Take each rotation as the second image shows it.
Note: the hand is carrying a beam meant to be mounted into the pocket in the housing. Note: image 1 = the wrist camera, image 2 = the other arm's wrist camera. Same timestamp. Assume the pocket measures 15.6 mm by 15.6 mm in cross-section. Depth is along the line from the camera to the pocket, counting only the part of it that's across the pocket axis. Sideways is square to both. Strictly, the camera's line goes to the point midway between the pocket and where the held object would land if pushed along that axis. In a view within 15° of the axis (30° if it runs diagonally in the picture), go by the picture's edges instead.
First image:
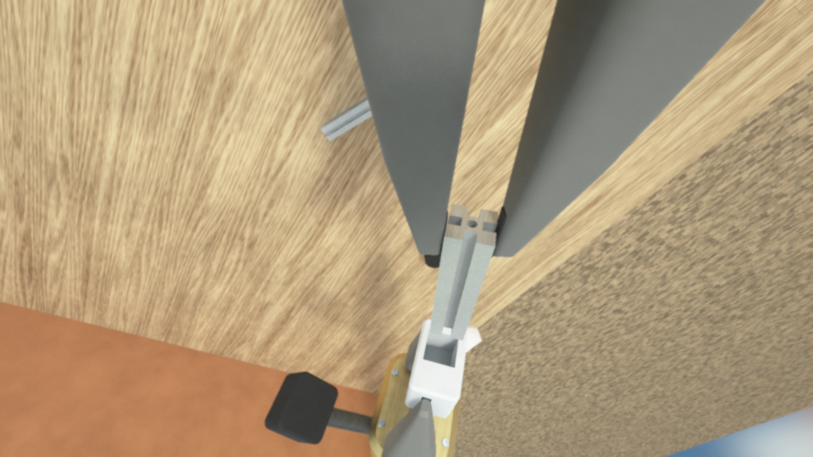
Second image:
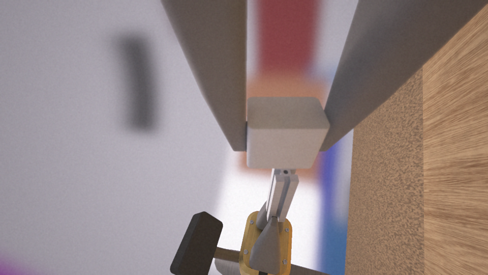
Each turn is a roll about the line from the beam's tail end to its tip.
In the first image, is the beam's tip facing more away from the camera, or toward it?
away

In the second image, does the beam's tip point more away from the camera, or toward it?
toward

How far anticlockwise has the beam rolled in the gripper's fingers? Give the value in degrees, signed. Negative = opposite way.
13

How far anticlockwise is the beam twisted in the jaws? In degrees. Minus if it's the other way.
13
